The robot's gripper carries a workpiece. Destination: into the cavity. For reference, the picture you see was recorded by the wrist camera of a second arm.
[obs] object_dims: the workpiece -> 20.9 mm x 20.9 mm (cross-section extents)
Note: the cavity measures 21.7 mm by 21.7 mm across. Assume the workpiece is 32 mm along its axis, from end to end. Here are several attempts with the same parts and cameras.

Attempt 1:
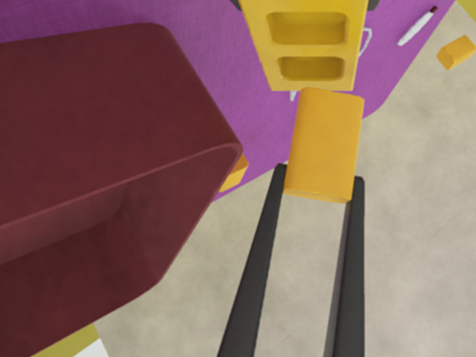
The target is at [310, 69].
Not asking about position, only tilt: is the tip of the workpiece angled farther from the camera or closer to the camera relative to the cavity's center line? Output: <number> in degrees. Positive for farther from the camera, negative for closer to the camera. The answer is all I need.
0.1
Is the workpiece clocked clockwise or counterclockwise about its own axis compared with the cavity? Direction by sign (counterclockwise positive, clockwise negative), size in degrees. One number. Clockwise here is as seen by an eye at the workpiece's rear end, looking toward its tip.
-5.5
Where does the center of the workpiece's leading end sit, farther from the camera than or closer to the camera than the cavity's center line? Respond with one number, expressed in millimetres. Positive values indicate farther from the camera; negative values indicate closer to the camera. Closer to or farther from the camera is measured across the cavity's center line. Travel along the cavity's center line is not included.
1
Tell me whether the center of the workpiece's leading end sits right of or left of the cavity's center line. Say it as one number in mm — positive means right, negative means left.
7

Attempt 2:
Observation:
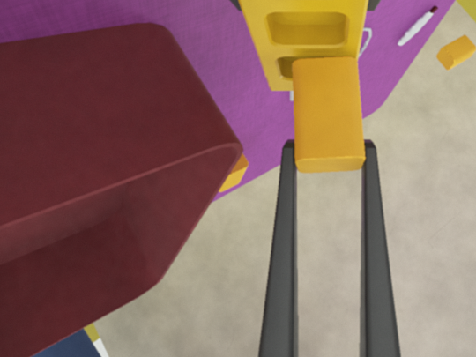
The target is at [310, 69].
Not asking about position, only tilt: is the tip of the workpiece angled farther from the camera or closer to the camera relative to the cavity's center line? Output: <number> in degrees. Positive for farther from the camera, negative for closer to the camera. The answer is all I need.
2.4
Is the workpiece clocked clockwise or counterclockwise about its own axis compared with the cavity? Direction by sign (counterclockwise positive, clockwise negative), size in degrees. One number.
0.0
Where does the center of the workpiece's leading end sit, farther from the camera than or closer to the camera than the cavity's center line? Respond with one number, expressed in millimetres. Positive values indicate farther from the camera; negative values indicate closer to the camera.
-4
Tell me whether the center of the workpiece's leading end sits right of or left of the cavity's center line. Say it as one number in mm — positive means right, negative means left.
5

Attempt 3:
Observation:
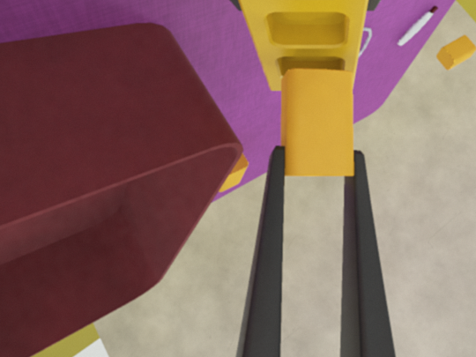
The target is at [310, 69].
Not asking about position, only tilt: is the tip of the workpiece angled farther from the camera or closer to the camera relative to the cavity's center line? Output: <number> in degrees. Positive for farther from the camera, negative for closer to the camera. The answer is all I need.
-7.7
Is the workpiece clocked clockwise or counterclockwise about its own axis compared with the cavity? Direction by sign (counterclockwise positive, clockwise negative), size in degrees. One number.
-12.6
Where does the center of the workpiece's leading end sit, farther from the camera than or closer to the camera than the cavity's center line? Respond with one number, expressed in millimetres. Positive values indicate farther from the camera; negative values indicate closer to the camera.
-6
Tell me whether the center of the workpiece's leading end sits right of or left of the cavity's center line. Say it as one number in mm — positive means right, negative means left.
2

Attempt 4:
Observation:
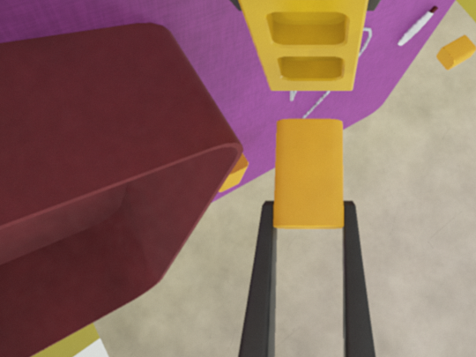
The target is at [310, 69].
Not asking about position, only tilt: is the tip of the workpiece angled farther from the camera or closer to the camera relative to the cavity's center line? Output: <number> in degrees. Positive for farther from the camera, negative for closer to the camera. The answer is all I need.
0.0
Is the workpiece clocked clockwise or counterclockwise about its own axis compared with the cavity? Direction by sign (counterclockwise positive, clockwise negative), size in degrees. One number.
0.0
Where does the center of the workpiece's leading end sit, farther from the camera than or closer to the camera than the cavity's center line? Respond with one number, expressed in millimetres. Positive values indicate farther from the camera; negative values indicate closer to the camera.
0
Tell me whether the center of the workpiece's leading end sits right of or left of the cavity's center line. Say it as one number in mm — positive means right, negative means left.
0

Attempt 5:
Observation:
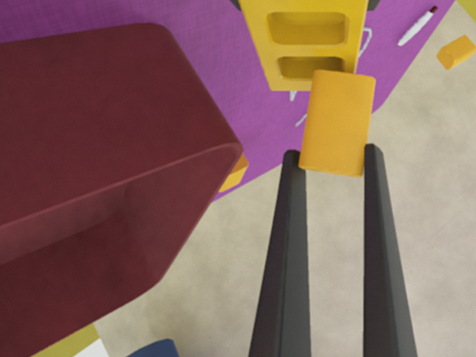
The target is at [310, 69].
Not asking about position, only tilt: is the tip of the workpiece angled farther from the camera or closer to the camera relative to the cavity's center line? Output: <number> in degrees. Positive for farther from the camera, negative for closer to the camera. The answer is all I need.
-6.0
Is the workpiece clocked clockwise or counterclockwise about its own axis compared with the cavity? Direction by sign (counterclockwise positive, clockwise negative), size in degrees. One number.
2.7
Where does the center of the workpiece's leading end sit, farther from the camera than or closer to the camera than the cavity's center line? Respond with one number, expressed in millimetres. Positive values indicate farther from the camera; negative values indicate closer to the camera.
4
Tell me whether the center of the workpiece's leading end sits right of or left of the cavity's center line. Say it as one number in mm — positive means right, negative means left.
12

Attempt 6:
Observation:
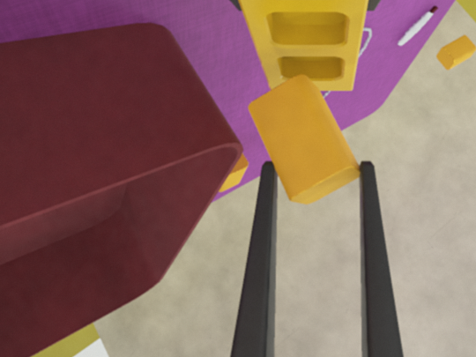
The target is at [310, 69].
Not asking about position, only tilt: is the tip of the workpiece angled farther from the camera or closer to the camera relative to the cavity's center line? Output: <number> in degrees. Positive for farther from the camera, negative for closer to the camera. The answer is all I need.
7.9
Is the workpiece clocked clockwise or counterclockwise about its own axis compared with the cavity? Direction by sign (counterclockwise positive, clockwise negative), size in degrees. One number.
15.8
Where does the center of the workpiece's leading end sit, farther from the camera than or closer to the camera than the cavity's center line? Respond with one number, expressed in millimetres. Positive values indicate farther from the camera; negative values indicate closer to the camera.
-5
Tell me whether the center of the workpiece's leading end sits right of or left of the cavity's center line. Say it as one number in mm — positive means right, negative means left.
-9

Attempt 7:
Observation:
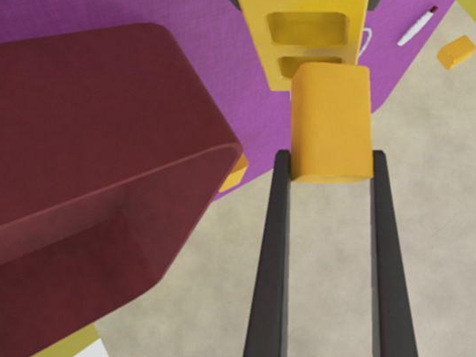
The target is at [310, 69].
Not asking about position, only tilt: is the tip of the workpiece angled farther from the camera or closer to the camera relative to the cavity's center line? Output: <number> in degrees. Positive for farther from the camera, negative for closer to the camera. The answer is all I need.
-2.0
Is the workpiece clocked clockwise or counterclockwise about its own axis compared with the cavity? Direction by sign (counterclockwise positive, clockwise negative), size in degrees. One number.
-15.3
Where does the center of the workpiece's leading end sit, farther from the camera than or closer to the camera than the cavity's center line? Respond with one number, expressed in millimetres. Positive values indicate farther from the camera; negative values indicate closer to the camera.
-14
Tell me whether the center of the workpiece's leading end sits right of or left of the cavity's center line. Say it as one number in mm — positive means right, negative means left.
6

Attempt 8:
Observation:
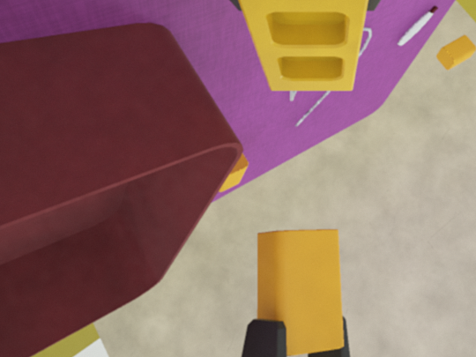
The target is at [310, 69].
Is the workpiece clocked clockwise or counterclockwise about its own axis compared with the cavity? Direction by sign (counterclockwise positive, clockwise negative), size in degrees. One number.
-26.7
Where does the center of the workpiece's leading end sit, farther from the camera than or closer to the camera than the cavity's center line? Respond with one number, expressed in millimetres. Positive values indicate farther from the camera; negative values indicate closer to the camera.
0
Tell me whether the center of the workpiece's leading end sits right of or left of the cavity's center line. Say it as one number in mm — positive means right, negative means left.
-4
